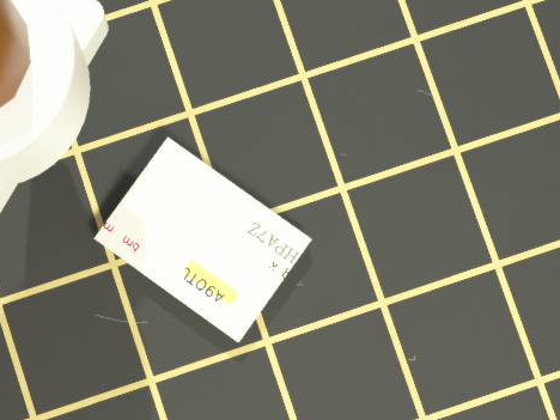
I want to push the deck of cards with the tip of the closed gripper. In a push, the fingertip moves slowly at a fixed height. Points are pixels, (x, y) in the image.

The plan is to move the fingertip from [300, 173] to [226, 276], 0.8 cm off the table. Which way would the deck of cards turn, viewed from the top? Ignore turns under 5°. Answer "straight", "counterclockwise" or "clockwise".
clockwise

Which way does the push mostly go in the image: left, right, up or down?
down
